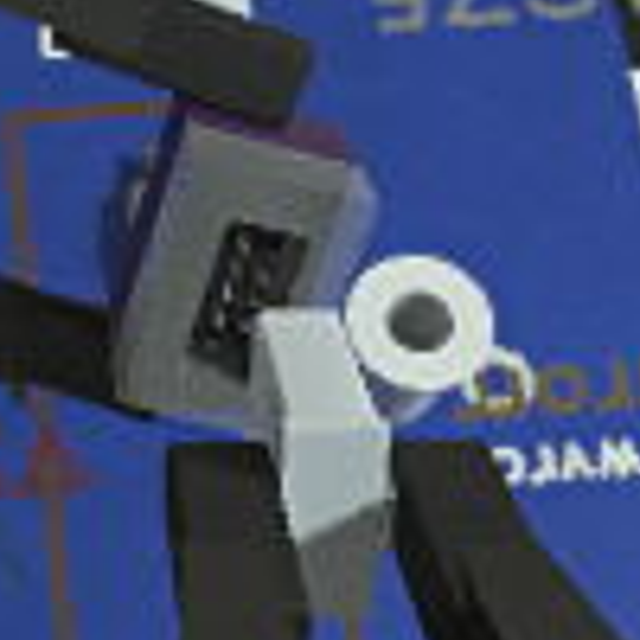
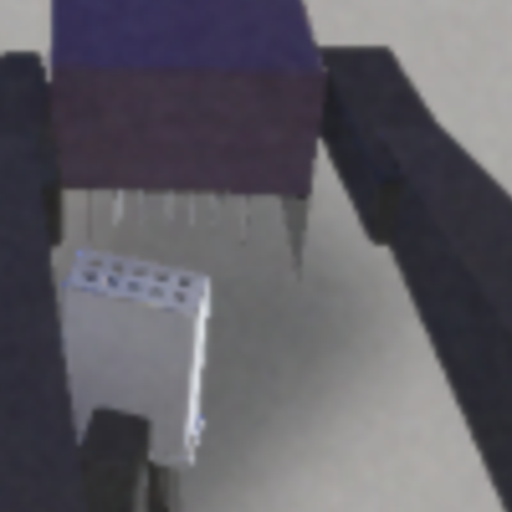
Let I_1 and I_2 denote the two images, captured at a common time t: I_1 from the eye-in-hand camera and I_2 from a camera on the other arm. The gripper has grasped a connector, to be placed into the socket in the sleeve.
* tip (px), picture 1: (291, 389)
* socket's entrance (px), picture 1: (243, 306)
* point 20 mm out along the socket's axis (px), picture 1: (264, 385)
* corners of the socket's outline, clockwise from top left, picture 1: (230, 218), (312, 239), (255, 390), (177, 371)
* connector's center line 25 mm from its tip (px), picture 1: (325, 510)
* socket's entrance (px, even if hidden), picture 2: (165, 224)
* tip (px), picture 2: (137, 279)
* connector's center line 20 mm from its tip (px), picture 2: (129, 389)
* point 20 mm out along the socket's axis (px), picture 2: (156, 343)
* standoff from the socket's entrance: 13.1 mm
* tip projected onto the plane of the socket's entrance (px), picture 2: (142, 201)
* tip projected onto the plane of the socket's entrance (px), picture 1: (276, 338)
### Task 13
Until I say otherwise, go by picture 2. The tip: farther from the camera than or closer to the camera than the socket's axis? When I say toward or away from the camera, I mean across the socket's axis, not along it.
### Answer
farther
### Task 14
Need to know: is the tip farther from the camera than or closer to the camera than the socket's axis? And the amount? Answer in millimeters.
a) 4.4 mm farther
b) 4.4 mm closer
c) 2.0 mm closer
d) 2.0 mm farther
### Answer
a
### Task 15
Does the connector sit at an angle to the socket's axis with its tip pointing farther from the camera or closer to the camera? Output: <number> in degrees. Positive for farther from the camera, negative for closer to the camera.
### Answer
0
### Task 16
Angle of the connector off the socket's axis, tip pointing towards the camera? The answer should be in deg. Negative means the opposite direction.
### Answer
0
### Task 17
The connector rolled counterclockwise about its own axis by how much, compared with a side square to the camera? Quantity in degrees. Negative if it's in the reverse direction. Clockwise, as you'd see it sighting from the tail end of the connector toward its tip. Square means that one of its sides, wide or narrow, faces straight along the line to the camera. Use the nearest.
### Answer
+11
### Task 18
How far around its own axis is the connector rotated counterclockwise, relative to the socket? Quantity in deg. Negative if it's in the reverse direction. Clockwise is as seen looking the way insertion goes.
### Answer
+16
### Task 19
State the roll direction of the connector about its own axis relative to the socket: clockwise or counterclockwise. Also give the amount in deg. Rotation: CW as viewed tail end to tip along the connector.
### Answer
counterclockwise, 16°
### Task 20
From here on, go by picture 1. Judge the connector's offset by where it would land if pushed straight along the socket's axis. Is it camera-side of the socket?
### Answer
No.
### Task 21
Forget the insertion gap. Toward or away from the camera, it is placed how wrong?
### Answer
Too far away from the camera
